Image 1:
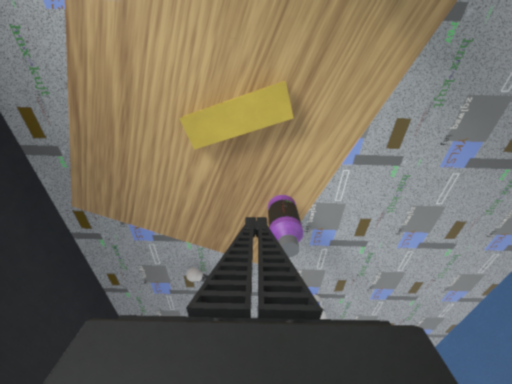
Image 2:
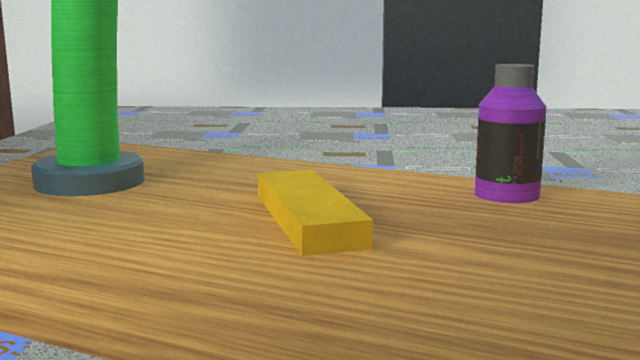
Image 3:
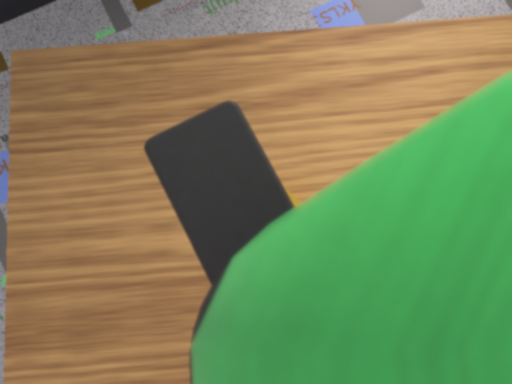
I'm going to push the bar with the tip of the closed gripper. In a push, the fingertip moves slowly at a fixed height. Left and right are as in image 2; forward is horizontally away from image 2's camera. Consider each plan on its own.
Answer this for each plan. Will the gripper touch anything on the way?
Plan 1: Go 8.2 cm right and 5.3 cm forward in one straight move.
No.
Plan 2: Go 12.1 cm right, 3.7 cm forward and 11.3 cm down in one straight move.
Yes.
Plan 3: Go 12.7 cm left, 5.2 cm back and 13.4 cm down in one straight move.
No.
